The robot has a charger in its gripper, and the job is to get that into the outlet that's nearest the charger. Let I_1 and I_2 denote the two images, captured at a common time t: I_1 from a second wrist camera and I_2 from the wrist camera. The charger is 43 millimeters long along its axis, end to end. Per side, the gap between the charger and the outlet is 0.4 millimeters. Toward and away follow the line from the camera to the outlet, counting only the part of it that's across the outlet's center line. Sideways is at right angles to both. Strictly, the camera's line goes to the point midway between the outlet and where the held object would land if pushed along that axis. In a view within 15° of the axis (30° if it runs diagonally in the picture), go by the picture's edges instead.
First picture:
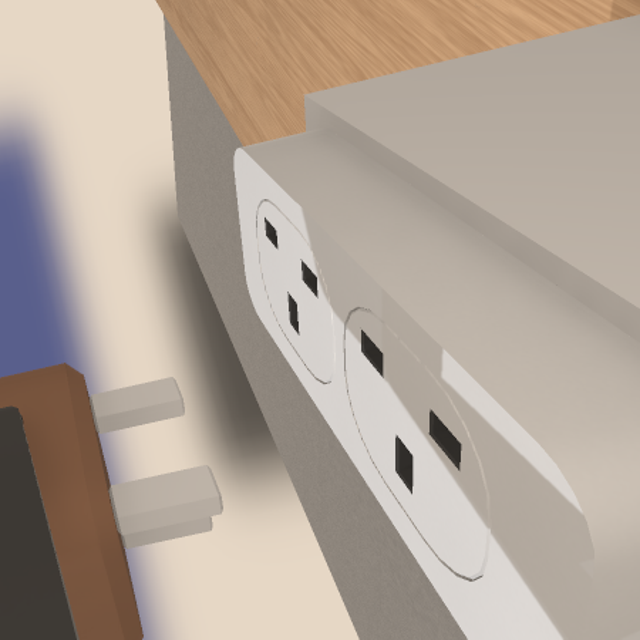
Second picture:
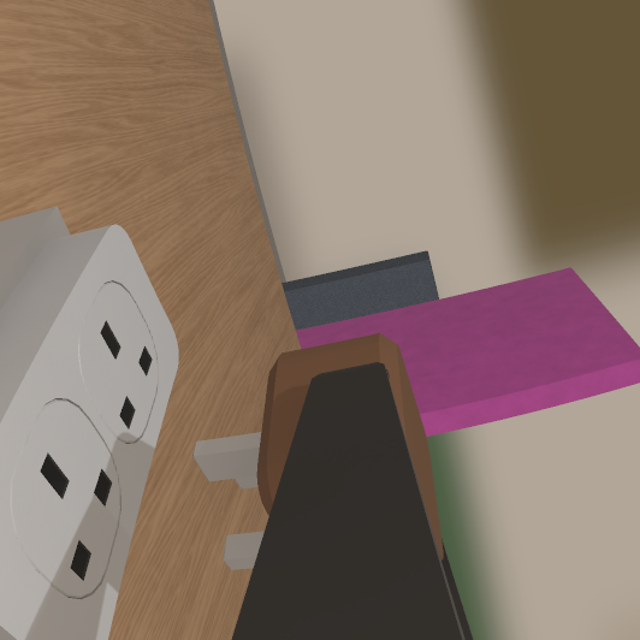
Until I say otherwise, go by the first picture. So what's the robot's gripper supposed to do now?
It's lined up and straight, so slide it straight in.
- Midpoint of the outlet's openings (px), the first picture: x=404, y=433
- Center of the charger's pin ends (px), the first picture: x=203, y=477
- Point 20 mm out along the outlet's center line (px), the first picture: x=292, y=457
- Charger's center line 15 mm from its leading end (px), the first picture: x=121, y=495
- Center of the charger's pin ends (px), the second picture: x=215, y=484
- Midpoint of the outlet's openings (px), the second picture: x=71, y=497
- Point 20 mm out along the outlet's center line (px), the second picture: x=147, y=491
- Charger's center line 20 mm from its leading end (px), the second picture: x=307, y=472
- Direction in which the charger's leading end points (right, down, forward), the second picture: [-0.97, 0.23, 0.04]
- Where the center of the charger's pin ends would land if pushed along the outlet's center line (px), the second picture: x=71, y=497
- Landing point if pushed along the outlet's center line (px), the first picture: x=404, y=433
